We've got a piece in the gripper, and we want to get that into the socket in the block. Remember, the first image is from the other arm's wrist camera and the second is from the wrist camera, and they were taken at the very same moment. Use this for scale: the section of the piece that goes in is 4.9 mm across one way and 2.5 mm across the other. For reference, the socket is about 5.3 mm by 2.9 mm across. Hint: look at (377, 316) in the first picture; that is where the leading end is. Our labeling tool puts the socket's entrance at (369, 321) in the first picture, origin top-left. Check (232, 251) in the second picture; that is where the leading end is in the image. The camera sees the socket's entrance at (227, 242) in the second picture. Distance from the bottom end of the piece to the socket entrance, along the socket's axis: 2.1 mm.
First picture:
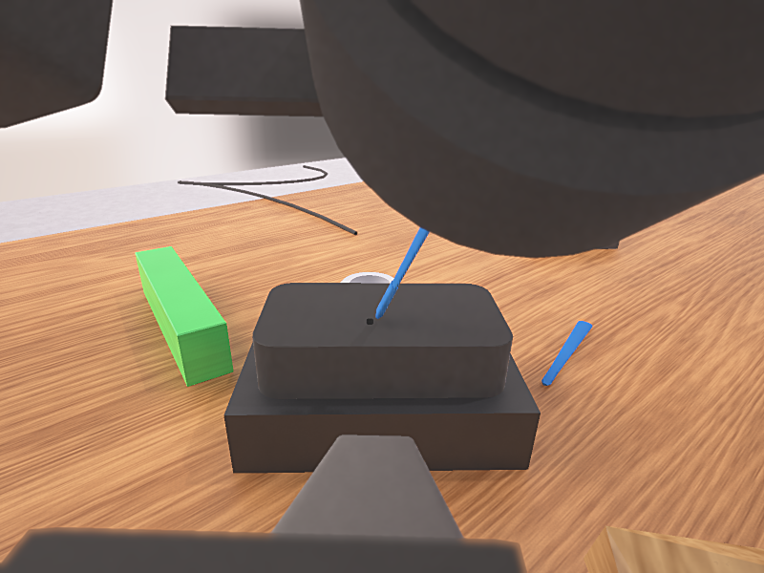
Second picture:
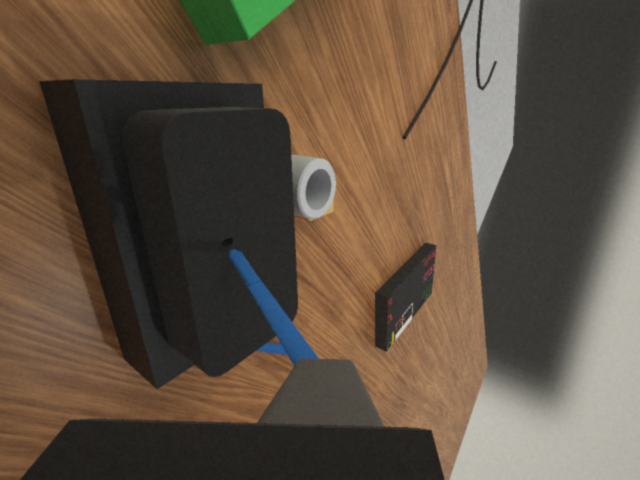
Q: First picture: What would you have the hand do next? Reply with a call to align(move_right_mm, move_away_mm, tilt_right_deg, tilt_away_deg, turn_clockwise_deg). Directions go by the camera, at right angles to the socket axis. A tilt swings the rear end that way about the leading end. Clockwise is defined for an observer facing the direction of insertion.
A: align(-2.9, -0.3, -20, 15, 5)
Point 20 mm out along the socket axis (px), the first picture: (370, 276)
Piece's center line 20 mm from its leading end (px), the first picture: (396, 281)
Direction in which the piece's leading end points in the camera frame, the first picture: [-0.37, 0.70, 0.61]
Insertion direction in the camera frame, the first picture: [-0.02, 0.90, 0.44]
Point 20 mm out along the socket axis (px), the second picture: (265, 256)
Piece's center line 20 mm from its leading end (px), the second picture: (257, 288)
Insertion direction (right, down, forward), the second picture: [-0.80, -0.24, 0.55]
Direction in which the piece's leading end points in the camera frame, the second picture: [-0.57, -0.60, 0.55]
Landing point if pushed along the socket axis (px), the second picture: (228, 249)
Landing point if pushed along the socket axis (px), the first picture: (377, 321)
